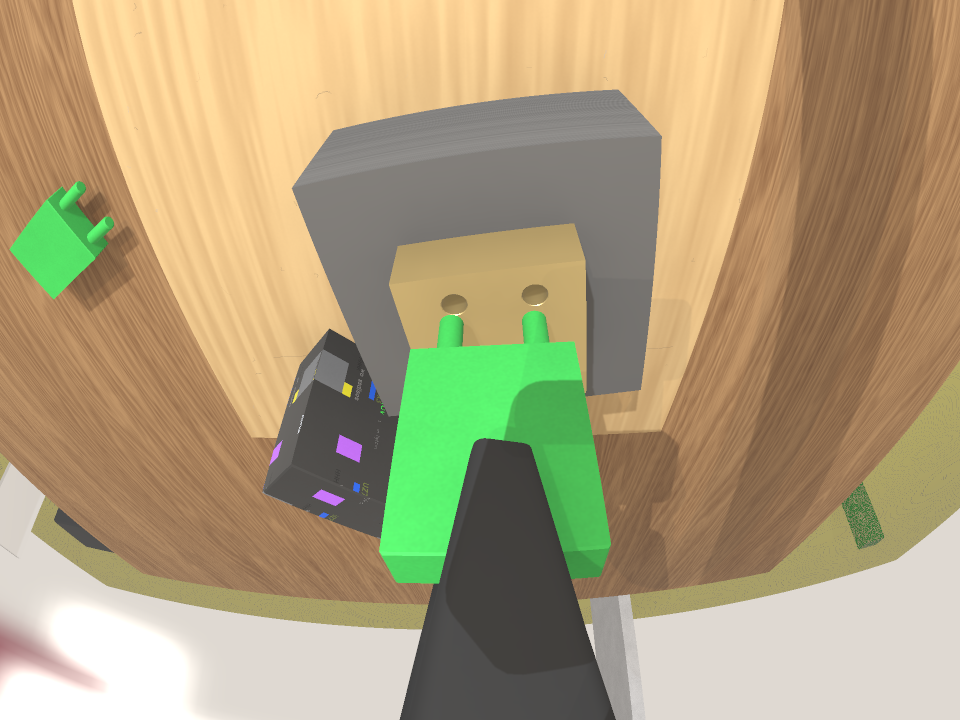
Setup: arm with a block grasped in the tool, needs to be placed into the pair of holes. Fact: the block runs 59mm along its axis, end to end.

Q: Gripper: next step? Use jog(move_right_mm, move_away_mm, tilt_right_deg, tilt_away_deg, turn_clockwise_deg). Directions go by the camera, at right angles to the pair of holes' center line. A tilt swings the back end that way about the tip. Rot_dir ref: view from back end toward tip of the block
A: jog(0.6, -2.9, 1, 4, -5)
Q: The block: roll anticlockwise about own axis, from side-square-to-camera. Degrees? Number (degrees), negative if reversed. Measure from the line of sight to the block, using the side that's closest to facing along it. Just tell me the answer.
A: 2
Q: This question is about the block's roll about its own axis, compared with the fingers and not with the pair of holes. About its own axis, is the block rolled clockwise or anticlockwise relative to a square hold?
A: anticlockwise
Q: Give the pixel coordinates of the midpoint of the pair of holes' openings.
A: [494, 300]
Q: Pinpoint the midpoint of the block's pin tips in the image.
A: [492, 320]
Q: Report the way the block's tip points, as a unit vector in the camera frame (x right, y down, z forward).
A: [0.00, -0.67, 0.74]
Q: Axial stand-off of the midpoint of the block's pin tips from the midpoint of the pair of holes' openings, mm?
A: 4 mm
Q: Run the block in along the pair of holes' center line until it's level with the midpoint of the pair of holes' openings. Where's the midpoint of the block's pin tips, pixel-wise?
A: [492, 309]
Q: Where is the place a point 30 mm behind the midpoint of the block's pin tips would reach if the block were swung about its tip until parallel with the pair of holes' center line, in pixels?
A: [496, 427]
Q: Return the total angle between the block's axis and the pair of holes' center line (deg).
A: 4 degrees
